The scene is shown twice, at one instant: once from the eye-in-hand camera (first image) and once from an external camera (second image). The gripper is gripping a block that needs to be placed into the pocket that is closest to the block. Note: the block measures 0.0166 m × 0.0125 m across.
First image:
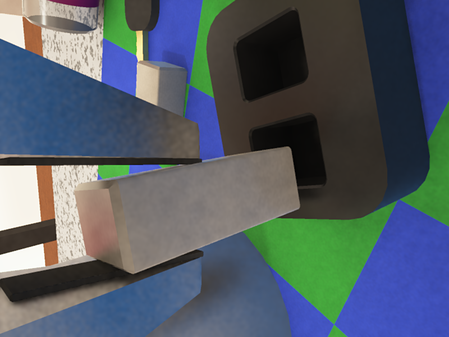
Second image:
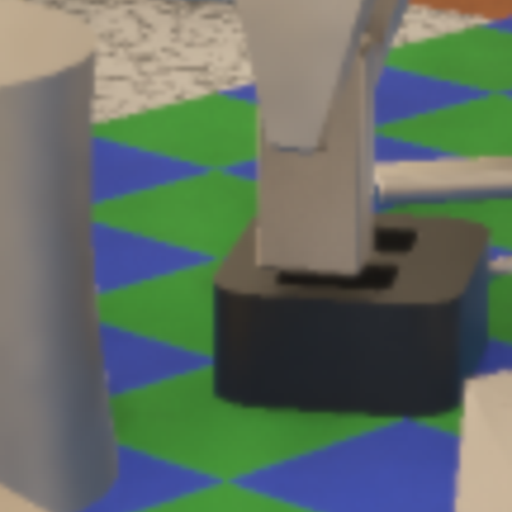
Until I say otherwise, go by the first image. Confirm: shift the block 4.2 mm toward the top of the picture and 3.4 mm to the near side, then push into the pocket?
Yes. It's already straight, so go ahead.

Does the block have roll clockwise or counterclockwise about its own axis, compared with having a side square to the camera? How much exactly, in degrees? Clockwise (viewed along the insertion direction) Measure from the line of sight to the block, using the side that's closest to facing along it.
9° clockwise

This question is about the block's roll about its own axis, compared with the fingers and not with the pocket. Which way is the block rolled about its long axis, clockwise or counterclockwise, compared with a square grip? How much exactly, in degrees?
4° counterclockwise
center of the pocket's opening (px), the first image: (283, 155)
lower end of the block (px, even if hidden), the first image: (267, 178)
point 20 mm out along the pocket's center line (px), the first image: (210, 169)
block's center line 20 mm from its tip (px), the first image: (191, 199)
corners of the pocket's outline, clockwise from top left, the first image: (249, 130), (313, 113), (326, 184), (259, 189)
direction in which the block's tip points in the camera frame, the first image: [0.75, -0.16, 0.64]
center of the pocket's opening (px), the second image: (338, 273)
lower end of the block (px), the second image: (314, 263)
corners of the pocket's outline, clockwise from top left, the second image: (290, 258), (400, 265), (386, 290), (275, 283)
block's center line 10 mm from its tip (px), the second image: (315, 203)
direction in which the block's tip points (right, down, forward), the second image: [-0.01, 0.95, 0.30]
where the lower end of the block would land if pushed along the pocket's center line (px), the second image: (314, 280)
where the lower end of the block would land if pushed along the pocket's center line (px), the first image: (276, 176)

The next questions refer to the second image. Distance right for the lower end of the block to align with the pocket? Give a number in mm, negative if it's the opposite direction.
3.8

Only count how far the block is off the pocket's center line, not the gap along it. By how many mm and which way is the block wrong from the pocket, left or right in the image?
3.8 mm left
